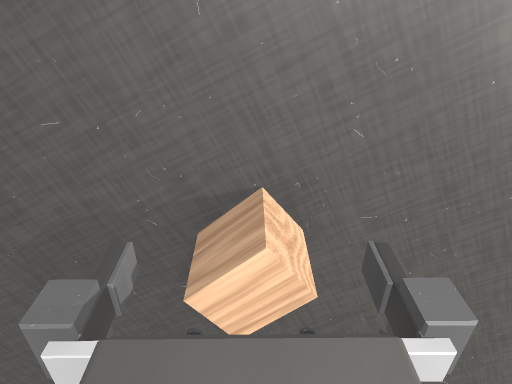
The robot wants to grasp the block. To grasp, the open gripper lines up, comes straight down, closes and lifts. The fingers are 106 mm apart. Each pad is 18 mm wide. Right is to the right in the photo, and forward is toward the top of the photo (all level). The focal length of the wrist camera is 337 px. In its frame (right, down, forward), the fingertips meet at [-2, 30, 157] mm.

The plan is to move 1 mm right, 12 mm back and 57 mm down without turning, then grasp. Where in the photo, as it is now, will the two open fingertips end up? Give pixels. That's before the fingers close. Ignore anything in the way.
[167, 209] and [336, 209]

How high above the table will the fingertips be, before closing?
41 mm

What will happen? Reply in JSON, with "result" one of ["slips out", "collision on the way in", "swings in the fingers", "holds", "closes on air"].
{"result": "slips out"}

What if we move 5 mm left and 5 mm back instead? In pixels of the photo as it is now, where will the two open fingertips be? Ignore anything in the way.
[128, 265] and [352, 264]

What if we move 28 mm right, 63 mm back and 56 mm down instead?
[215, 271] and [365, 270]
